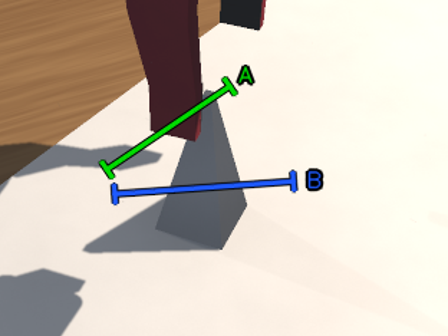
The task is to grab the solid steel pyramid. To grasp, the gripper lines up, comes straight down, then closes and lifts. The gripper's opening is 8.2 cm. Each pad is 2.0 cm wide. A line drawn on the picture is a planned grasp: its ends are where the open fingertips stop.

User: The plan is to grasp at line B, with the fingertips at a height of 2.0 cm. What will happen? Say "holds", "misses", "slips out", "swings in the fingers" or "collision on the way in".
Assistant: holds
